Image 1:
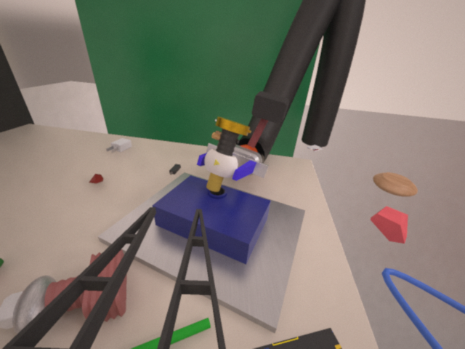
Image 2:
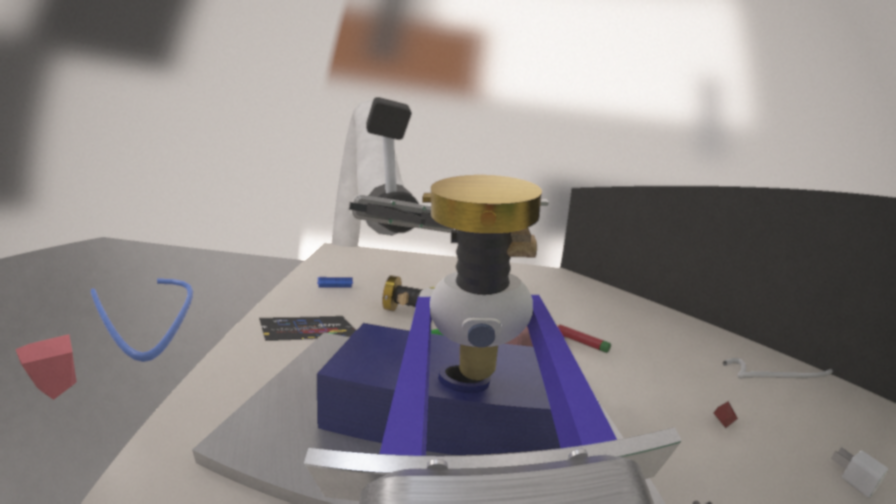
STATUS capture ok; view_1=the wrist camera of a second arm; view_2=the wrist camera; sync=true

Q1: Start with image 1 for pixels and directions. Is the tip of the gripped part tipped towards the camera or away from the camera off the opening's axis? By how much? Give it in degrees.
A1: 14° towards

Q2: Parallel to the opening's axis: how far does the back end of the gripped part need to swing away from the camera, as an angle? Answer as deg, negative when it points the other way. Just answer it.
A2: -14

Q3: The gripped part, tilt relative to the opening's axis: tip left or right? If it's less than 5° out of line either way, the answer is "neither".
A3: left

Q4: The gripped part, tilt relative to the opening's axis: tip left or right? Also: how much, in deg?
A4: 15° left

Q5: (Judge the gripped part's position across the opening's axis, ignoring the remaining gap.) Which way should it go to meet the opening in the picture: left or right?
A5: Right

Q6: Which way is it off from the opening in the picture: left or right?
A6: Left

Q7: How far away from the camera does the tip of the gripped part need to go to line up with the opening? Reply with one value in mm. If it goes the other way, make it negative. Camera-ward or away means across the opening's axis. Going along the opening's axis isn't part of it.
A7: 0
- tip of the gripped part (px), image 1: (212, 188)
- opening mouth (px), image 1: (217, 190)
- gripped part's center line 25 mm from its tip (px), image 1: (218, 170)
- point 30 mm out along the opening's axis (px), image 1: (218, 170)
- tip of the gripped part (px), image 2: (477, 367)
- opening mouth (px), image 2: (465, 373)
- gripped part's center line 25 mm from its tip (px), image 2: (480, 326)
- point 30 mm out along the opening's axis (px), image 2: (475, 314)
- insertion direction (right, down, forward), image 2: [-0.13, 0.98, 0.14]
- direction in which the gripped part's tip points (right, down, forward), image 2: [0.02, 0.89, 0.45]
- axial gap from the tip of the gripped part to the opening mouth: 3 mm
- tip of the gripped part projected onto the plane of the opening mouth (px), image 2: (476, 373)
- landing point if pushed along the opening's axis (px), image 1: (212, 190)

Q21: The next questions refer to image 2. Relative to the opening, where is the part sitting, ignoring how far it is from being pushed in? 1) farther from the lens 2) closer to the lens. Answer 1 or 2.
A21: 1

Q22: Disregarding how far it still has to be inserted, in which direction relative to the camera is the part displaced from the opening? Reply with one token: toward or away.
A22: away
